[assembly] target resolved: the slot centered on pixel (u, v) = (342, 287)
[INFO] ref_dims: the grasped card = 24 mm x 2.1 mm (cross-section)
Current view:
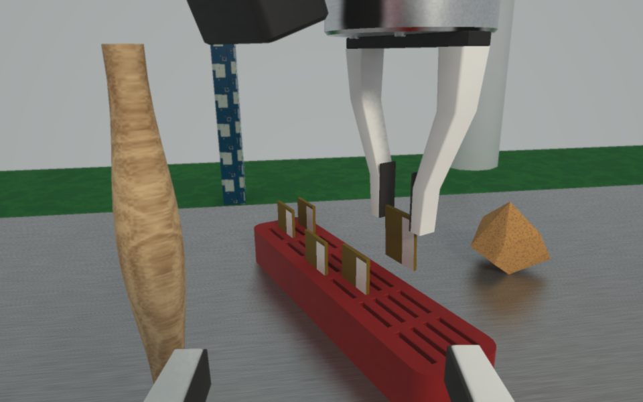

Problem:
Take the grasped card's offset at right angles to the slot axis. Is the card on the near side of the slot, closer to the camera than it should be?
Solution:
No

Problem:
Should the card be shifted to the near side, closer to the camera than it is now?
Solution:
Yes

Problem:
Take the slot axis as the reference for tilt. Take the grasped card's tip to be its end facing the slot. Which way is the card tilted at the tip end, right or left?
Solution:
Right

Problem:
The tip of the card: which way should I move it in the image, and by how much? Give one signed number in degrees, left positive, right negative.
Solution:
2°

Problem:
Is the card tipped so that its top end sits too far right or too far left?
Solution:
left

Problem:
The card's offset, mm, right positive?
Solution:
31 mm

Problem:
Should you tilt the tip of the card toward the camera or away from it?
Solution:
toward

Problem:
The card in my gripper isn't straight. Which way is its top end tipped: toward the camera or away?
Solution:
Toward the camera.
